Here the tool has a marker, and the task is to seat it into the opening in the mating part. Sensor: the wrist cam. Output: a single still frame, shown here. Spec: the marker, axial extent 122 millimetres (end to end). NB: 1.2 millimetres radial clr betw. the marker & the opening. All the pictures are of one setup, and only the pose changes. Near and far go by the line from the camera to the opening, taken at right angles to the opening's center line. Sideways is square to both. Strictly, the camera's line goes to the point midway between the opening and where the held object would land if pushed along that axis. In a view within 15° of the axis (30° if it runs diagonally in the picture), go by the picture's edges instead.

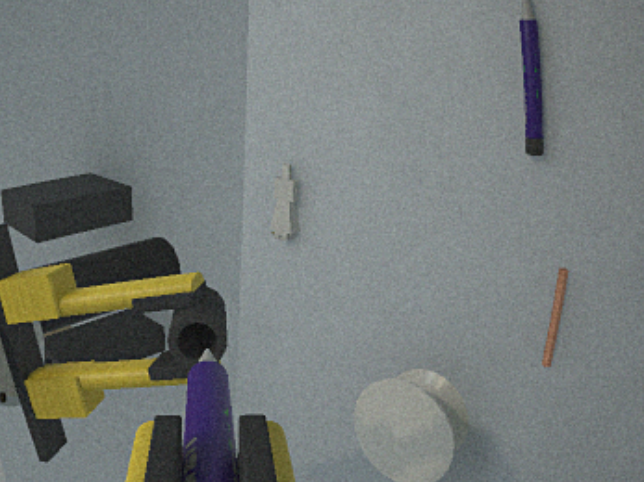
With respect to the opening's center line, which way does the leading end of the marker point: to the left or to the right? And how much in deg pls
1 degree left

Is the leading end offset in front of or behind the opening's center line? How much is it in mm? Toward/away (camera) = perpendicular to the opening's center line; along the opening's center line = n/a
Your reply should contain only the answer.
1.5 mm in front

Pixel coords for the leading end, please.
(207, 350)

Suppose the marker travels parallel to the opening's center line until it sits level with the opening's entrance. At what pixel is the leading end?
(207, 338)

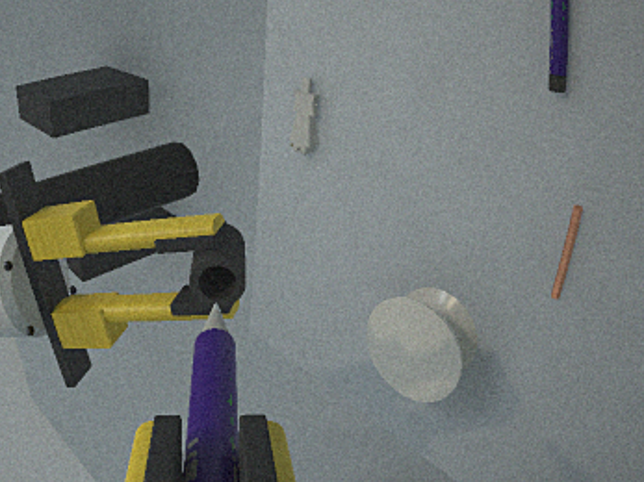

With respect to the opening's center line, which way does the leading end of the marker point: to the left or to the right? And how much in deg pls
1 degree left

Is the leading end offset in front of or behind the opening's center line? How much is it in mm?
5.8 mm in front

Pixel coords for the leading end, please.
(216, 305)

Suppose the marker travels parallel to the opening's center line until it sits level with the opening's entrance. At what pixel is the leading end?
(218, 270)

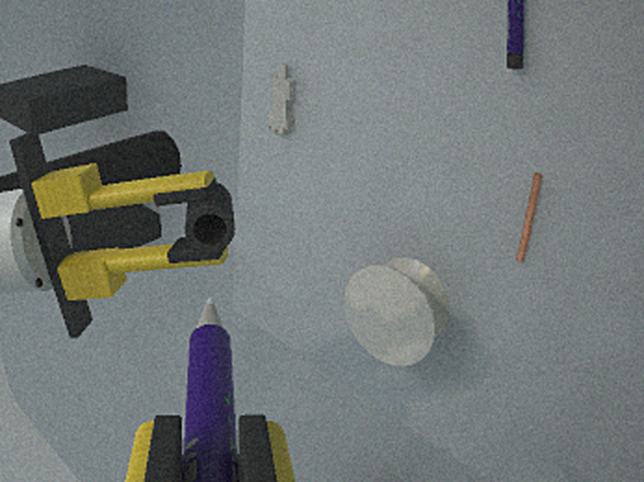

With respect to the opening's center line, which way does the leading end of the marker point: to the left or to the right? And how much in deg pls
0 degrees

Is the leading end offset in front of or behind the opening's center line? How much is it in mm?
0.0 mm

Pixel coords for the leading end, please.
(210, 298)

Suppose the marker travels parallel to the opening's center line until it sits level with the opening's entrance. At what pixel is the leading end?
(209, 229)

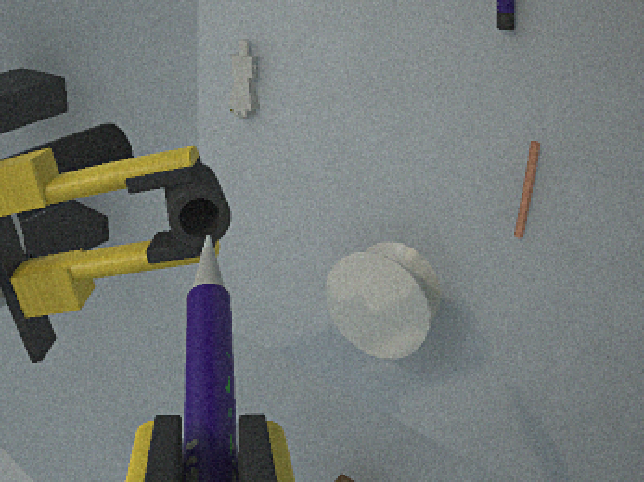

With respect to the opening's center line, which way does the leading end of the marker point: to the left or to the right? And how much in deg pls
10 degrees right

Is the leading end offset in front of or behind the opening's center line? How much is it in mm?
1.4 mm in front

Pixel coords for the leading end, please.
(208, 237)

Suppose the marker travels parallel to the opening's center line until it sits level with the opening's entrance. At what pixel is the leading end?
(201, 214)

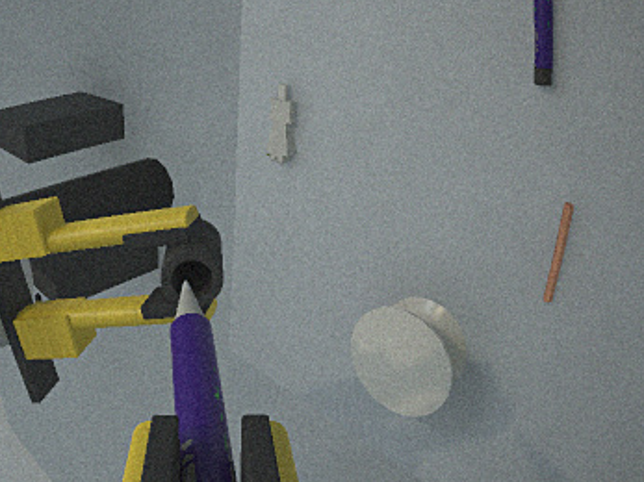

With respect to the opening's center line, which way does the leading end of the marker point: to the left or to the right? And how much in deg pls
6 degrees left

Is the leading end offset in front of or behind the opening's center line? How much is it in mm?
3.4 mm in front

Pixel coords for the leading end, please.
(185, 282)

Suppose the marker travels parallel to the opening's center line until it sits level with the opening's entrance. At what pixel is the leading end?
(186, 270)

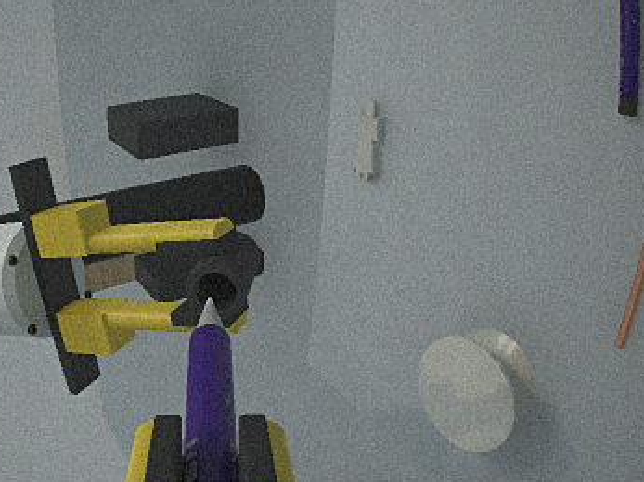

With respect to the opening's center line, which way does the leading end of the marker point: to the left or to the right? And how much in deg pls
12 degrees left

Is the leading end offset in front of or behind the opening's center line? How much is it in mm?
1.6 mm in front

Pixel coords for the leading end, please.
(210, 298)

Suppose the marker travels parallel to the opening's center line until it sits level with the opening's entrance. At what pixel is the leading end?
(215, 287)

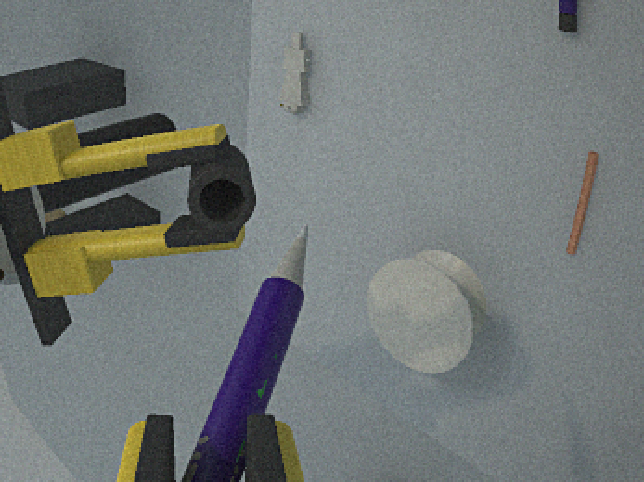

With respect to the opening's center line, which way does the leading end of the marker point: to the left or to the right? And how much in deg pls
26 degrees right

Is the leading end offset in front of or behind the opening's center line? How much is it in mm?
9.2 mm behind

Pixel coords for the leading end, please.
(306, 225)

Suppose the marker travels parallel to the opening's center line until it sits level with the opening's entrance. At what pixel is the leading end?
(298, 207)

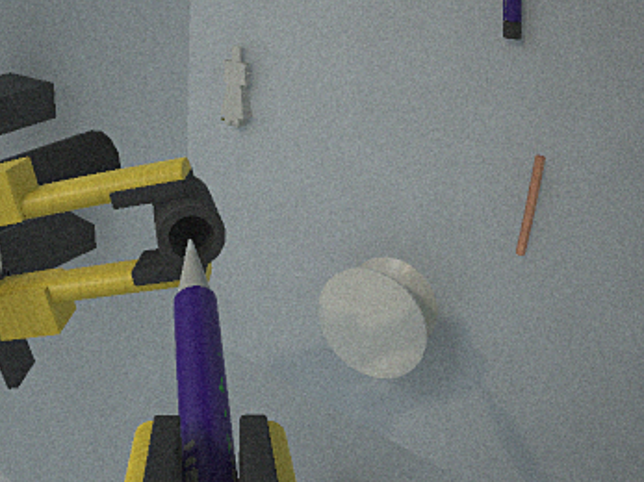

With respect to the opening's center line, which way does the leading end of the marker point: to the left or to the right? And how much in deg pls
6 degrees right

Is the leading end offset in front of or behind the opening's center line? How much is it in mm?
0.7 mm behind

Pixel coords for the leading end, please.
(190, 240)

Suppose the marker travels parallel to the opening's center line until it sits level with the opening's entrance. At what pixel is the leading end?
(190, 240)
